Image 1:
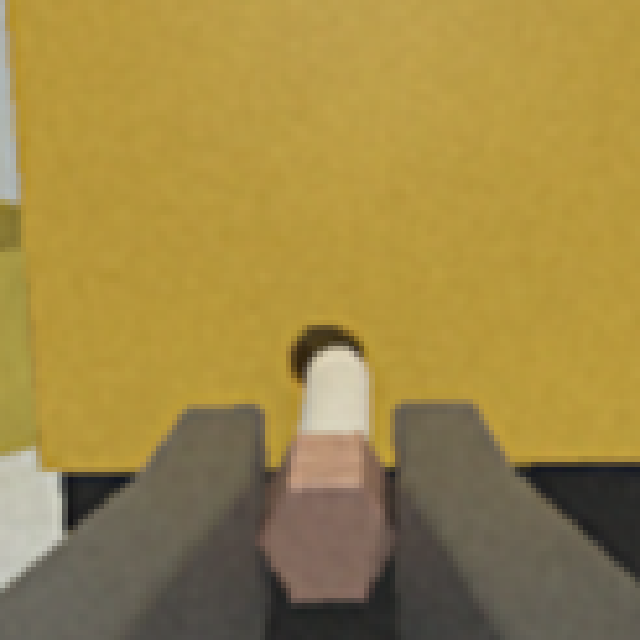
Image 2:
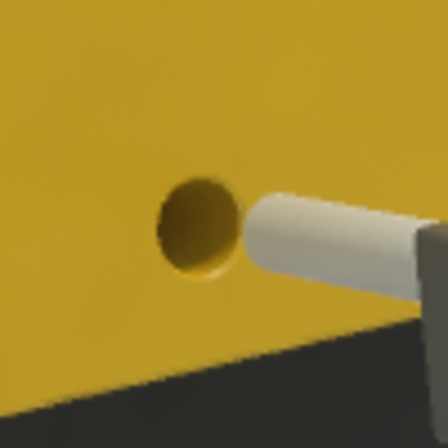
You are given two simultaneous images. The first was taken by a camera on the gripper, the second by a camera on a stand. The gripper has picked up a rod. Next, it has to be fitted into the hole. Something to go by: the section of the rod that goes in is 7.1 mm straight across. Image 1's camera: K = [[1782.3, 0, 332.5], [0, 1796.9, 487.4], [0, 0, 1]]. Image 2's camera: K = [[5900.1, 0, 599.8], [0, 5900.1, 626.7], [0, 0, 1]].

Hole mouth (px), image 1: (326, 362)
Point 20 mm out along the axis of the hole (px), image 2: (319, 250)
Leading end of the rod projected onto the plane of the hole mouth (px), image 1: (338, 359)
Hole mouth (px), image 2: (202, 227)
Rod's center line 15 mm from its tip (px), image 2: (367, 250)
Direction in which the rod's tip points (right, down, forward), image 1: [0.02, -0.28, 0.96]
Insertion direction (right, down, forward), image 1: [0.02, -0.28, 0.96]

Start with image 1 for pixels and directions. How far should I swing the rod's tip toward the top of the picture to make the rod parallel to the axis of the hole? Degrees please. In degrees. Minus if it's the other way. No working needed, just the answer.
0
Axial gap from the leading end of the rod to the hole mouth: 0.0106 m
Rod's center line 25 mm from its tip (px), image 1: (334, 433)
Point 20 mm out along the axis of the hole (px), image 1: (323, 401)

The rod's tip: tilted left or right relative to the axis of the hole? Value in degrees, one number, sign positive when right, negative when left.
0
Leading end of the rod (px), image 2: (276, 232)
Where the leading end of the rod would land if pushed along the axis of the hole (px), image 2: (215, 220)

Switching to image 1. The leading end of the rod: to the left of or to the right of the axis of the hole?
Right

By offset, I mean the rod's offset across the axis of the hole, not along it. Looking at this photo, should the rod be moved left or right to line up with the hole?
It should be moved left.
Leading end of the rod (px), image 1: (337, 379)
